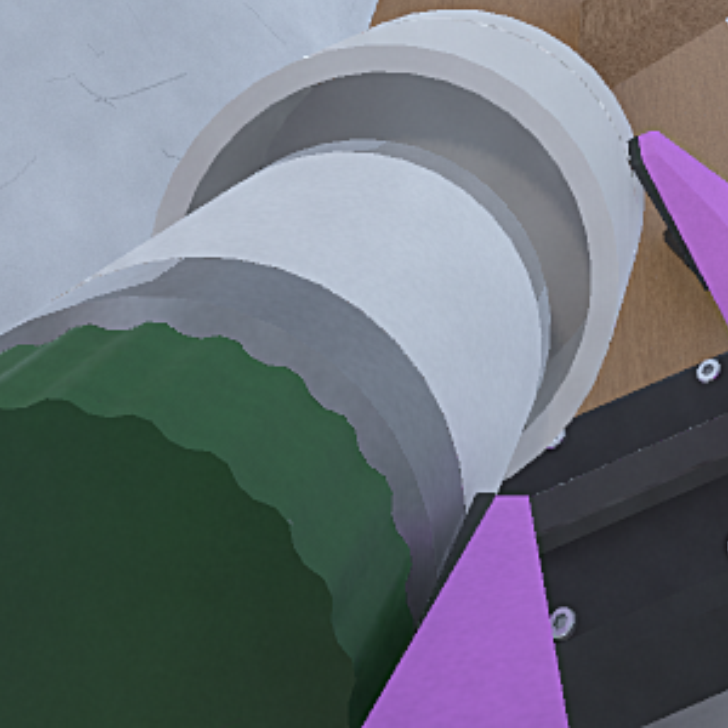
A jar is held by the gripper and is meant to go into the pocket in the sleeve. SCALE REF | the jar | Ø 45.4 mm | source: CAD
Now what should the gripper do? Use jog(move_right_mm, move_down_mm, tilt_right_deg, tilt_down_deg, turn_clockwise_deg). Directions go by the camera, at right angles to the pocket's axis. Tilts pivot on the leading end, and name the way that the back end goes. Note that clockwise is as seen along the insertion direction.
jog(-0.7, -2.2, 0, 0, 0)
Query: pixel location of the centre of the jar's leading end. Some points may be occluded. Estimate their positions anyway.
[369, 319]
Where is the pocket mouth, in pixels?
[383, 279]
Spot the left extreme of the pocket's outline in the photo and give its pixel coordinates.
[174, 280]
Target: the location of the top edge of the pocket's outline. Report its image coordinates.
[383, 72]
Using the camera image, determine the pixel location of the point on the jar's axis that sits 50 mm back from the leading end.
[147, 584]
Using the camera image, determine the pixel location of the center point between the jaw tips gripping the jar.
[219, 524]
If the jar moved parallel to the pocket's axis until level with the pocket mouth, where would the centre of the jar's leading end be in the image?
[388, 296]
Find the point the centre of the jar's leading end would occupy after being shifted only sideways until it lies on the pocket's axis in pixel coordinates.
[363, 301]
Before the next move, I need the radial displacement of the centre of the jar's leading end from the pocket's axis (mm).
2.3 mm
